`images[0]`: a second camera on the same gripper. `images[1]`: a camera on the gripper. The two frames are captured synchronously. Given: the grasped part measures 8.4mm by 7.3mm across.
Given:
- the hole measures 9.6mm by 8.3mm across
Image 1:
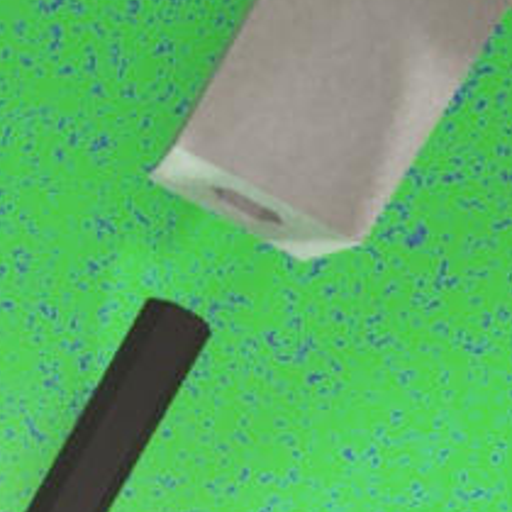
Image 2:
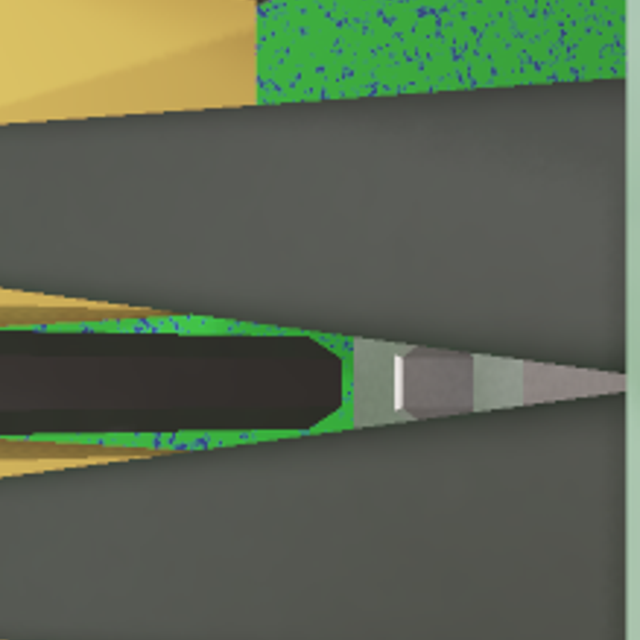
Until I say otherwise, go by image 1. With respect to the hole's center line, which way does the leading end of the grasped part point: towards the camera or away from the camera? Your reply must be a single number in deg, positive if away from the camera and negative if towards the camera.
+6
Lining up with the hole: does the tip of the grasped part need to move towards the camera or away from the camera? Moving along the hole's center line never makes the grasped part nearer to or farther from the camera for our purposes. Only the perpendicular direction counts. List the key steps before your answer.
Image 1: leading end at [180, 312], hole at [244, 208]
Image 2: leading end at [312, 382], hole at [432, 382]
Let g be the gap along the axis, d the offset away from image 1's camera, and s the offset to the right in image 1
s ≈ -0.2 mm
In image 1 it looks 12.8 mm out along the axis: 0.98 g + 0.22 d = 12.8
In image 2 it looks 9.8 mm out along the axis: 0.69 g + 0.72 d - 0.1 s = 9.8
Solving: g = 12.8 mm, d = 1.4 mm
Final answer: Towards
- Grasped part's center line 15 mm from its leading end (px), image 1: [114, 428]
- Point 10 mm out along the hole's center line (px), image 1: [196, 289]
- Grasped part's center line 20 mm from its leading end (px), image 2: [142, 382]
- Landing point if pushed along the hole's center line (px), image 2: [421, 382]
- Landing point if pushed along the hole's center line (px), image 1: [241, 209]
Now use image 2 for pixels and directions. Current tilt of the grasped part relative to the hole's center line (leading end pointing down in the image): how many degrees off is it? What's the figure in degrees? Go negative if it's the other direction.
0
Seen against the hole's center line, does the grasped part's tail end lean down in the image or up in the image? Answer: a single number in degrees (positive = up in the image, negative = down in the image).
0
